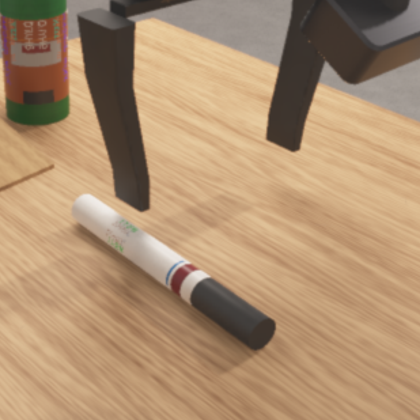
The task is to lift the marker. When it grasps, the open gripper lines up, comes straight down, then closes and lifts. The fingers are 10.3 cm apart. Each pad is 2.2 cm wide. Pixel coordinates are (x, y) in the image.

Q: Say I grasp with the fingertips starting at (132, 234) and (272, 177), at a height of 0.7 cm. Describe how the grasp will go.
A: A finger hits the marker on the way in.
